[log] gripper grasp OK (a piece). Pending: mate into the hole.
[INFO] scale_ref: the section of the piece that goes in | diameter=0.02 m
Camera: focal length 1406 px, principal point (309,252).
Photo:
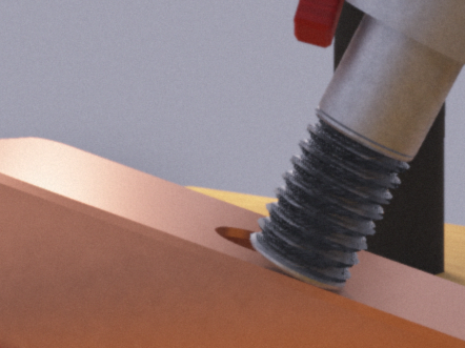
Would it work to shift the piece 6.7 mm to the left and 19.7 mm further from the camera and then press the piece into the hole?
No. Tilt the piece's rear end 10° to the left and 3° further from the camera, pivoting on its tip. Then make that move, and push it straight in.
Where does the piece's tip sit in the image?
(296,264)
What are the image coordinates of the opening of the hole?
(264,244)
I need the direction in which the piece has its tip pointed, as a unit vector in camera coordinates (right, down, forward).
[-0.45, 0.86, 0.22]
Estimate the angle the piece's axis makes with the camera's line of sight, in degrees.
77°
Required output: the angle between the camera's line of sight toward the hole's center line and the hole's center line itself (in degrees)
80°
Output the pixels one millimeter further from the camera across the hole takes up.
0.9
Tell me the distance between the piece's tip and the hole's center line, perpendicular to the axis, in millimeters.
20.8 mm
